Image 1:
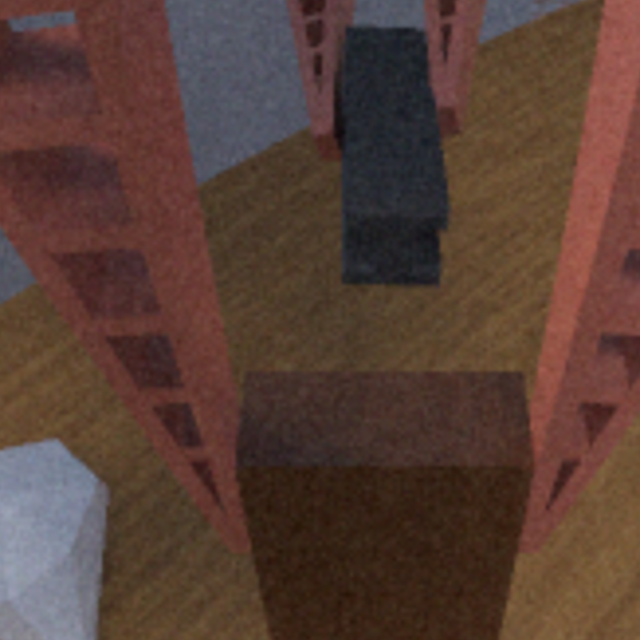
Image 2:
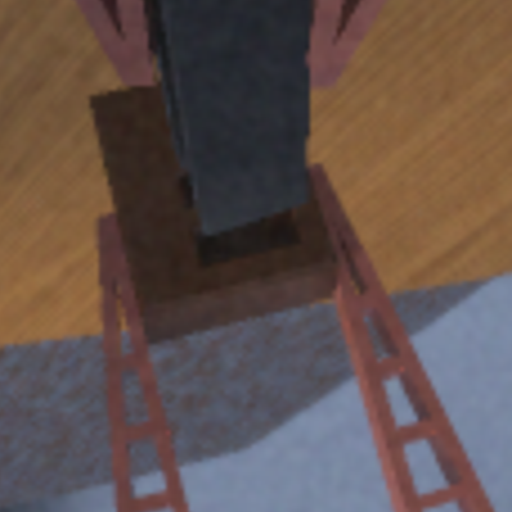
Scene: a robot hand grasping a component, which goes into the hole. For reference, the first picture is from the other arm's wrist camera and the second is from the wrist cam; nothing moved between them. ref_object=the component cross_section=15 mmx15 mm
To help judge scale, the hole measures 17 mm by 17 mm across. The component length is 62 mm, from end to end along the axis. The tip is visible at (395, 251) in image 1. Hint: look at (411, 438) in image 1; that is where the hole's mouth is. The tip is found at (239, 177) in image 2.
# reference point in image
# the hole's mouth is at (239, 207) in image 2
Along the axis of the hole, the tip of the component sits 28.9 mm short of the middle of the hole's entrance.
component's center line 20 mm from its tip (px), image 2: (232, 106)
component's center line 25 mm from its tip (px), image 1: (389, 158)
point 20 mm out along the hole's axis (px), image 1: (408, 333)
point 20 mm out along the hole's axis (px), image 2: (238, 152)
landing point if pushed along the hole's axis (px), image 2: (240, 254)
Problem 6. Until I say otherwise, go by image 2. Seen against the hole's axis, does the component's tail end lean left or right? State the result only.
left
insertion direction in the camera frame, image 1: [0.00, 0.85, -0.53]
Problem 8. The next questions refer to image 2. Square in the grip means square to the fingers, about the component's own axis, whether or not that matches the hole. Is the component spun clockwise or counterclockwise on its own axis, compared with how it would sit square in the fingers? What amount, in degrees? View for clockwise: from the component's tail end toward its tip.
19 degrees counterclockwise
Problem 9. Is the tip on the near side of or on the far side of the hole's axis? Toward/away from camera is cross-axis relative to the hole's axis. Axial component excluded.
near side
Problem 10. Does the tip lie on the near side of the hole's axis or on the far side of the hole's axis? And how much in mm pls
8.6 mm to the near side
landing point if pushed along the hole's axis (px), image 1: (396, 397)
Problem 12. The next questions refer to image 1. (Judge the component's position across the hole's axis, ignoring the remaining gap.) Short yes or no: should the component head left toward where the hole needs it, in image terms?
No
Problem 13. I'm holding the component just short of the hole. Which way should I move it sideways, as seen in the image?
Right.
